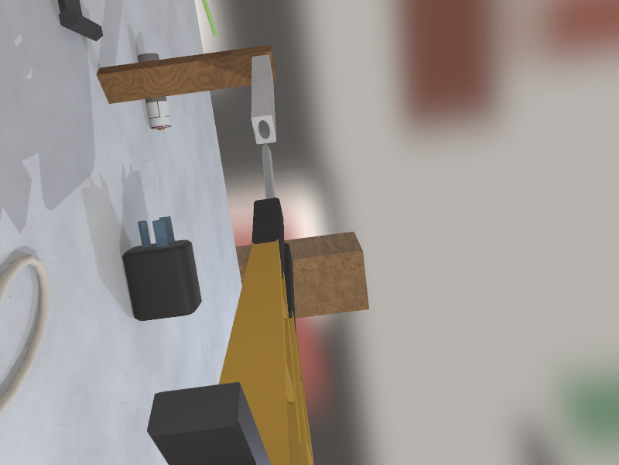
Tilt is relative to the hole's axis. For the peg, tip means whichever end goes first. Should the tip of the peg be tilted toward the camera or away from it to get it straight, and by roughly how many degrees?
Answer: Toward the camera, 10°
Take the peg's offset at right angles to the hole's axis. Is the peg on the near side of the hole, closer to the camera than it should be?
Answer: No
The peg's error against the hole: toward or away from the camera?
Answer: Away
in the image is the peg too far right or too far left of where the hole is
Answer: too far right
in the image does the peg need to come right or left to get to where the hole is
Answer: left
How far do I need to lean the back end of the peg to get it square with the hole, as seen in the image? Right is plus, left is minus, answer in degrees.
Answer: -2°
